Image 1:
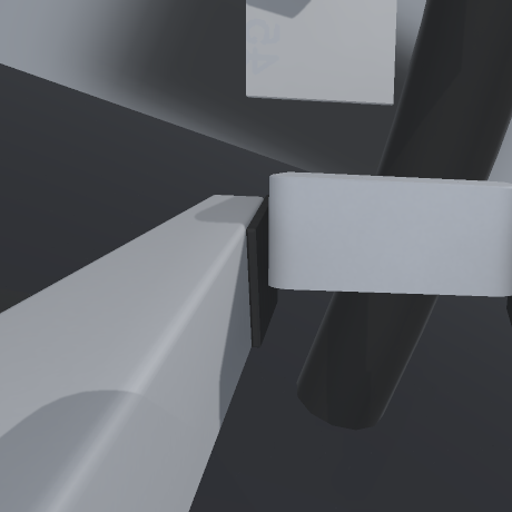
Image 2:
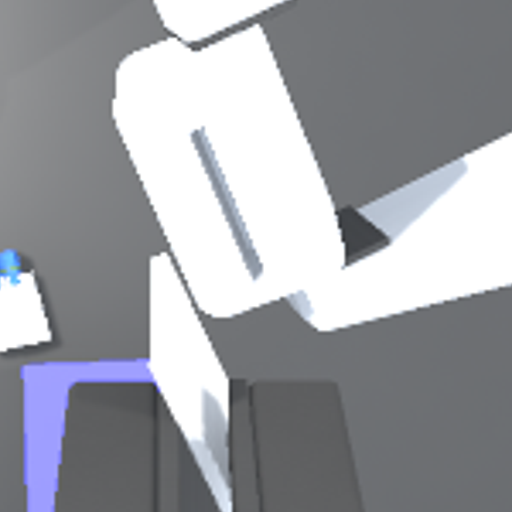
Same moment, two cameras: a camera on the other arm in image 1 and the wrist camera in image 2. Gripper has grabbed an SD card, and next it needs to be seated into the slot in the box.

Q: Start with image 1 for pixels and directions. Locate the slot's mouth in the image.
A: [380, 177]
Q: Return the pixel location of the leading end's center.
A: [320, 101]
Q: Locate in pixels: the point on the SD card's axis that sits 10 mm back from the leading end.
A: [321, 38]
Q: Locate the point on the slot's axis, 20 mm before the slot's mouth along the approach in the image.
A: [385, 46]
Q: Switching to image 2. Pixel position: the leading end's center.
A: [195, 330]
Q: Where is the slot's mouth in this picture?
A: [228, 206]
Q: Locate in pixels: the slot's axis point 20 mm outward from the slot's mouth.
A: [233, 262]
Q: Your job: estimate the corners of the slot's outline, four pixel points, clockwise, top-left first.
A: [187, 132], [203, 126], [268, 277], [252, 283]
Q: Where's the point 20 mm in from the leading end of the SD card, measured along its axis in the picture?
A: [197, 399]
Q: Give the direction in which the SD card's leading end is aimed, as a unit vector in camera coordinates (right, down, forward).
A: [0.00, -0.36, 0.93]
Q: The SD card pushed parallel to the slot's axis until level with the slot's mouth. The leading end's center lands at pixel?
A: [193, 294]
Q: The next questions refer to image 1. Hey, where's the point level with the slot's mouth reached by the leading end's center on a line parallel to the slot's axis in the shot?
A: [319, 173]
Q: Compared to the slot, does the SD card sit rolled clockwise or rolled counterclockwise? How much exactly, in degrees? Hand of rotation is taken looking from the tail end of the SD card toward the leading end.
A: Counterclockwise, 1°
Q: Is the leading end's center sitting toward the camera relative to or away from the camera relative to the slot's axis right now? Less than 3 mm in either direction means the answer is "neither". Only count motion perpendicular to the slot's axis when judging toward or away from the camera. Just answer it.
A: Away
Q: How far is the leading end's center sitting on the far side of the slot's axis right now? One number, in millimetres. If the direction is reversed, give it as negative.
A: 10.1
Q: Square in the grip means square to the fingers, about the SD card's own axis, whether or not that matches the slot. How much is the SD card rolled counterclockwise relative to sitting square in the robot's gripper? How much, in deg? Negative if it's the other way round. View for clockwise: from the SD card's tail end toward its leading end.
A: 24
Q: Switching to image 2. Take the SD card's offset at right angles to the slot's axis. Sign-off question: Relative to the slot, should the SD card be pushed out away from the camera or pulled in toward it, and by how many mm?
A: In toward the camera, 13.0 mm
